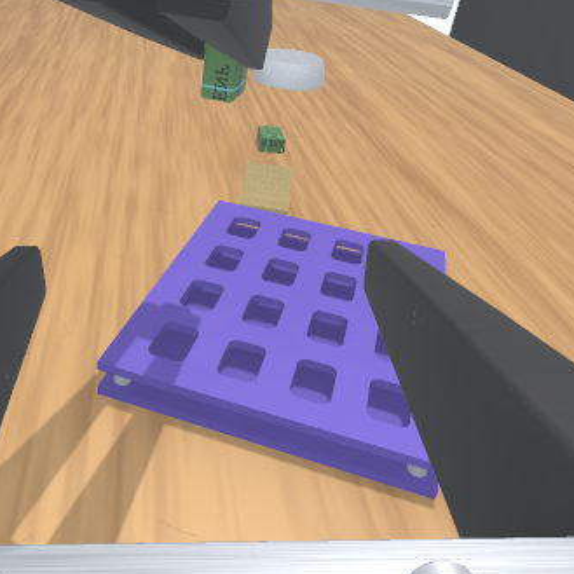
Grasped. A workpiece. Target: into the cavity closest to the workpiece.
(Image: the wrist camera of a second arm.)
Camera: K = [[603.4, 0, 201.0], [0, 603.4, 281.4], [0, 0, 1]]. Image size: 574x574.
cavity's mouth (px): x=202, y=295
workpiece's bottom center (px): x=223, y=94
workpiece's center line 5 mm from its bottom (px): x=225, y=75
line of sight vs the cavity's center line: 56°
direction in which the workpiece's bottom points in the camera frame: [-0.09, 0.83, 0.55]
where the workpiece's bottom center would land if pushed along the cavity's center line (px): x=201, y=296
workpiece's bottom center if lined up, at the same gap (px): x=224, y=92
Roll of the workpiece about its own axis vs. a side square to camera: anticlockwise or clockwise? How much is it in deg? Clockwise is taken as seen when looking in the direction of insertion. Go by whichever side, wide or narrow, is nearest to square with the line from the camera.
clockwise, 15°
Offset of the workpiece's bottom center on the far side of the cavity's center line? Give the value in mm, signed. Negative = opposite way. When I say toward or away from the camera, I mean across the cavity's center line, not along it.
-1.1
